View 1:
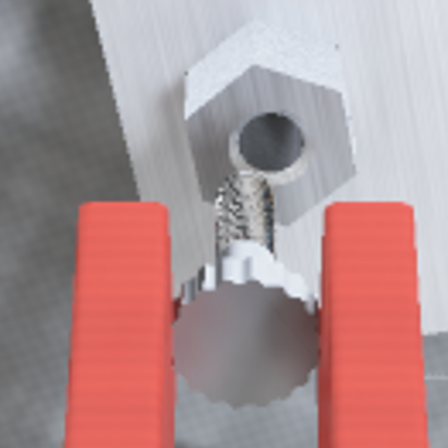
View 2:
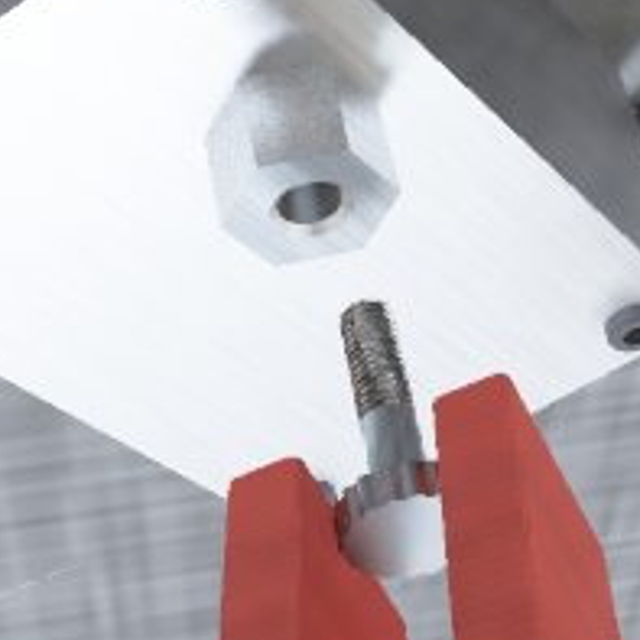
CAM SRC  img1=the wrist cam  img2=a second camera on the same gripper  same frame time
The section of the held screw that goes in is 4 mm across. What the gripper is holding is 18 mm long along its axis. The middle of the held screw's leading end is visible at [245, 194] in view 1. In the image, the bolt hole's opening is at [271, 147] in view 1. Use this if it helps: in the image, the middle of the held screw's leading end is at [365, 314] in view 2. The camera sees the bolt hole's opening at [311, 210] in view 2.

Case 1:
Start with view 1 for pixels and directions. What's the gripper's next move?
Tilt the held screw's back end 3.2° toward the viewer, pivoting on its tip. Move the held screw 0.18 cm to the right and 0.11 cm away from the viewer. Then push it straight in.
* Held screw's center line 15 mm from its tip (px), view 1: [245, 314]
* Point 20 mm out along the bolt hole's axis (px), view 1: [273, 280]
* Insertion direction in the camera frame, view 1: [0.00, -0.53, 0.85]
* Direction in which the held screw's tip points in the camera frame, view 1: [0.00, -0.57, 0.82]
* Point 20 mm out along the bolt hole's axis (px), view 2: [363, 440]
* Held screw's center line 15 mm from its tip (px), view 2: [403, 492]
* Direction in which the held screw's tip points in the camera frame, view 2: [-0.17, -0.74, 0.65]
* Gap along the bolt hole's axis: 0.98 cm
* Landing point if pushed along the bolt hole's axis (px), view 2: [340, 208]
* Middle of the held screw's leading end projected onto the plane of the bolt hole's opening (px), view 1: [245, 134]
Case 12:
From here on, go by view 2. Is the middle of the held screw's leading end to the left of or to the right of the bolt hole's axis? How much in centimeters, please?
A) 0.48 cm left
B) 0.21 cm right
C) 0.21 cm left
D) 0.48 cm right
B
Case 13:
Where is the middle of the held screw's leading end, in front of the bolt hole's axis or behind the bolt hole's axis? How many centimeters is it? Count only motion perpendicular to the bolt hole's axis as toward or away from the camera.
Behind, 0.05 cm
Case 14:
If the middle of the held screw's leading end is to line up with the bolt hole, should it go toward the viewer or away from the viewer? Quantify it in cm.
Toward, 0.05 cm
